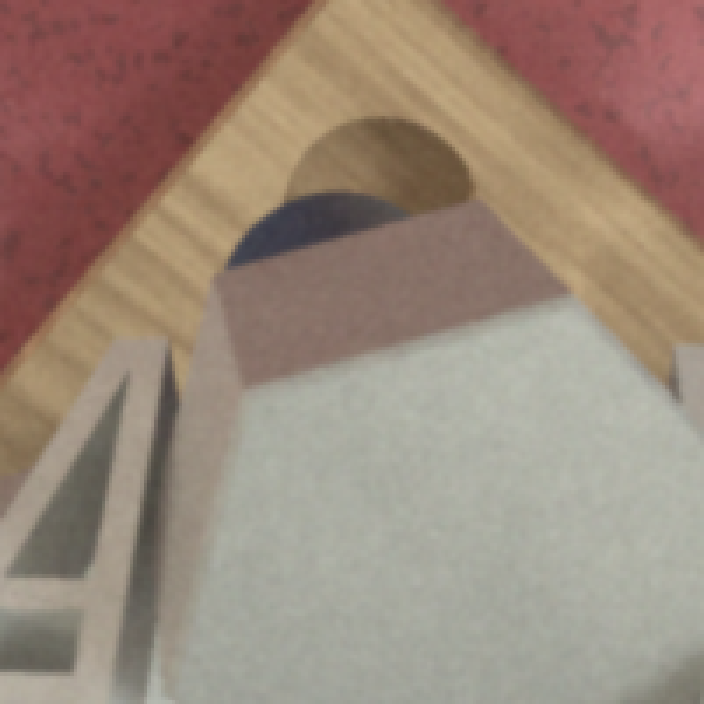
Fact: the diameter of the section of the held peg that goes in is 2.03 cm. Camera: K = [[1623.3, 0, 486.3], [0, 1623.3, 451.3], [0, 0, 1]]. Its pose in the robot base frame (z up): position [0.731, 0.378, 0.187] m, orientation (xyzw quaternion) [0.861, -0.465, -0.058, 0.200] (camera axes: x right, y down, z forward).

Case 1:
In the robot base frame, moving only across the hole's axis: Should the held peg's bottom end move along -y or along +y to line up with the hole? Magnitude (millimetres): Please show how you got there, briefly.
Move right ≈ 5.1 mm, along [0.56, -0.83, 0.00]
Move toward the bottom of the picture ≈ 2.8 mm, along [-0.83, -0.56, 0.00]
y: 5.1 × -0.83 + 2.8 × -0.56 = -5.8 mm
Answer: -y, 5.8 mm

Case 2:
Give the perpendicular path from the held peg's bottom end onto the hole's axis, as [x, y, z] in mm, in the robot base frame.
[0.6, -5.8, 0.0]

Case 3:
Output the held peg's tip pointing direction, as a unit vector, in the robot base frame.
[-0.10, 0.10, -0.99]

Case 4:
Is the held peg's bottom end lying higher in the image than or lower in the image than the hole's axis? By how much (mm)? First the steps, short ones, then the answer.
Tip at (333, 301), hole at (381, 214)
Gap along the axis ≈ 38.5 mm
Pushed straight in, it lands at (333, 189)
Its miss has a component of 25.2 px toward the top of the picture
Scale that way ≈ 9.01 px/mm
Offset = 25.2 / 9.01 = 2.8 mm
Answer: higher, 2.8 mm

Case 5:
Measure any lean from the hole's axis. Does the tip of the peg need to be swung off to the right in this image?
Yes.

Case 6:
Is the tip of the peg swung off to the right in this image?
No.

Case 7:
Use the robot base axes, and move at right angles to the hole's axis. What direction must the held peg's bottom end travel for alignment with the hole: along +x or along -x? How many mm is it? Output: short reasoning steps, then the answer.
Move right ≈ 5.1 mm, along [0.56, -0.83, 0.00]
Move toward the bottom of the picture ≈ 2.8 mm, along [-0.83, -0.56, 0.00]
x: 5.1 × 0.56 + 2.8 × -0.83 = 0.5 mm
Answer: +x, 0.5 mm

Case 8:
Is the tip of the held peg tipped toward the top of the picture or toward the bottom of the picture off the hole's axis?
down
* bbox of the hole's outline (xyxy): [283, 116, 478, 306]
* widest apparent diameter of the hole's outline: 196 px
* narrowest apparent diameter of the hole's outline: 189 px
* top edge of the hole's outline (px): (379, 116)
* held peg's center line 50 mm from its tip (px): (450, 542)
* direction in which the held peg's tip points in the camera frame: [-0.22, -0.37, 0.90]
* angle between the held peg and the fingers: 30°
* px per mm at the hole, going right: 9.2
